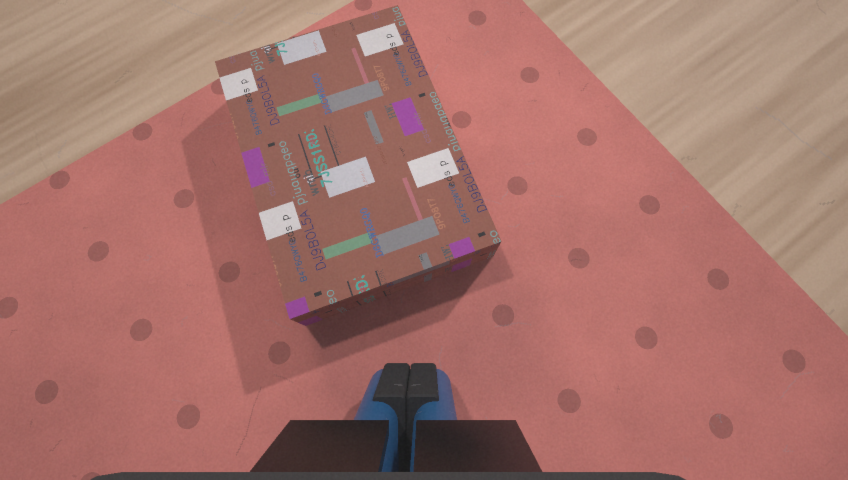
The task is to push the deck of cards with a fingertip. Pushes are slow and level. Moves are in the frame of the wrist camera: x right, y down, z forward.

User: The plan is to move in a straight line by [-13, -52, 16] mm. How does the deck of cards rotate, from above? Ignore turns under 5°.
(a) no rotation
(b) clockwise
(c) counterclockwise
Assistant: a
